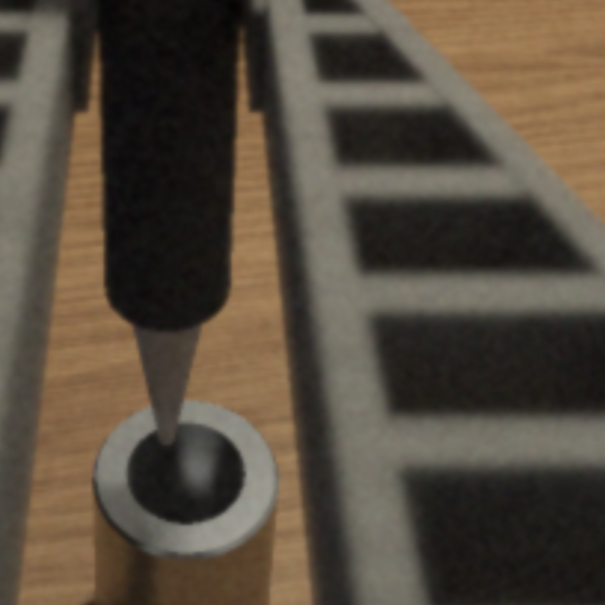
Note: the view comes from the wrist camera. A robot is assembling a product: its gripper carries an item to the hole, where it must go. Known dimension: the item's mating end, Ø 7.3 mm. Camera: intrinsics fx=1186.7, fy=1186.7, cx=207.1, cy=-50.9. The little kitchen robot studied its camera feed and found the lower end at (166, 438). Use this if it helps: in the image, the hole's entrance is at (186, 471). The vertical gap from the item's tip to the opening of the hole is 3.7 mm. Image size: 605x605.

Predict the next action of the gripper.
Shift the item 1.9 mm right. Then slide it straight in.
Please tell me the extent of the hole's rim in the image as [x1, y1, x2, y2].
[126, 422, 245, 524]
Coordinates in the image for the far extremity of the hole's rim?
(186, 422)
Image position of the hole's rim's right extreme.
(245, 472)
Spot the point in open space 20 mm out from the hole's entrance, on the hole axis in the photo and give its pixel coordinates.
(190, 315)
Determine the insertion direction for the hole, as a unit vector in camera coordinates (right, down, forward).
[-0.03, 0.89, 0.46]
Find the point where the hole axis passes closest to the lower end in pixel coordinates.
(186, 444)
